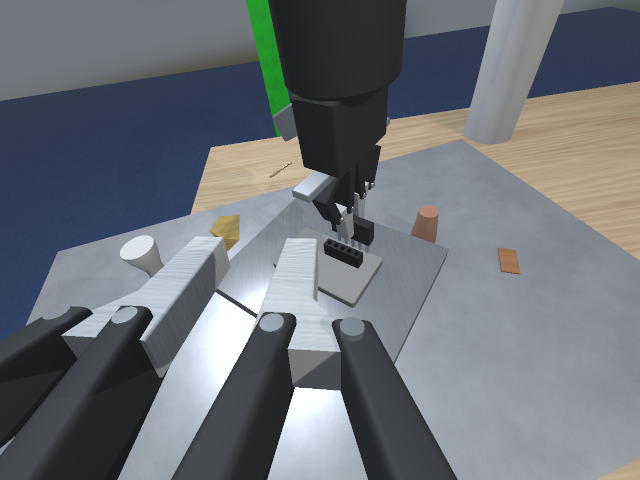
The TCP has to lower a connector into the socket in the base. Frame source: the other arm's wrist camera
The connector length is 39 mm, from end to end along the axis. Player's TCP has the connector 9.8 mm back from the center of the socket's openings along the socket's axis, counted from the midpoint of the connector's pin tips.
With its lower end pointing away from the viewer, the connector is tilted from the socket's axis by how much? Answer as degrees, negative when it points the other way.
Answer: +2
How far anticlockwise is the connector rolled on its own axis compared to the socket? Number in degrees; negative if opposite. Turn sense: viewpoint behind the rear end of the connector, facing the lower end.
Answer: -2
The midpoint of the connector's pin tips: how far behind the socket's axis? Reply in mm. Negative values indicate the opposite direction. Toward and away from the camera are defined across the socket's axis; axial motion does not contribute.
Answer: -6.5
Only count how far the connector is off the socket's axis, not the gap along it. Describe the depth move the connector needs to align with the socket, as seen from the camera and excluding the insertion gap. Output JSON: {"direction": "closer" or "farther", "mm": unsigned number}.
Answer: {"direction": "farther", "mm": 6.5}
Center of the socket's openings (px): [342, 247]
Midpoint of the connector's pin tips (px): [353, 245]
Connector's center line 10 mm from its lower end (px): [352, 239]
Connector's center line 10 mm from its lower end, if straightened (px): [352, 238]
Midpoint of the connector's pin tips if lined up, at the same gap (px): [342, 241]
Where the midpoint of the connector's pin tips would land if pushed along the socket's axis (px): [353, 252]
